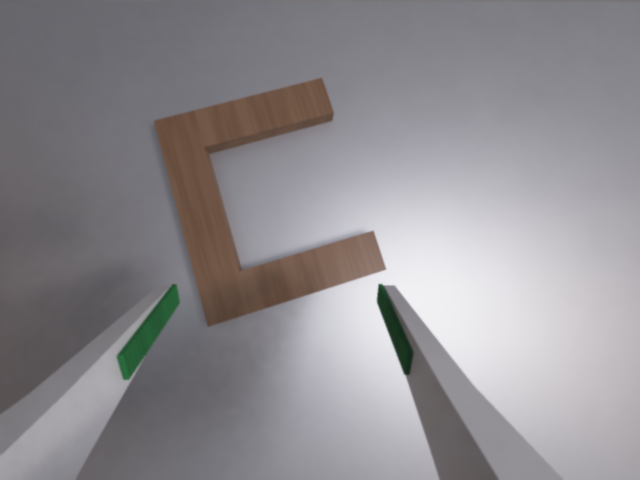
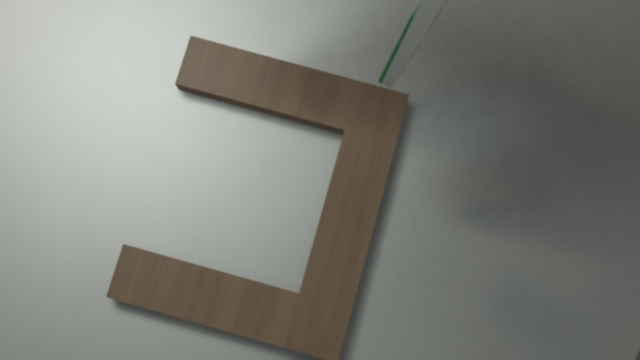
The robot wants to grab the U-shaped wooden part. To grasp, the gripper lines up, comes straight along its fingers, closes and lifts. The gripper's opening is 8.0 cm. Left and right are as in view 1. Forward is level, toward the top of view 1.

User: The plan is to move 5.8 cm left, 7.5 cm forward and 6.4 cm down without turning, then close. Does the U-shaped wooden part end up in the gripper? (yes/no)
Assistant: no
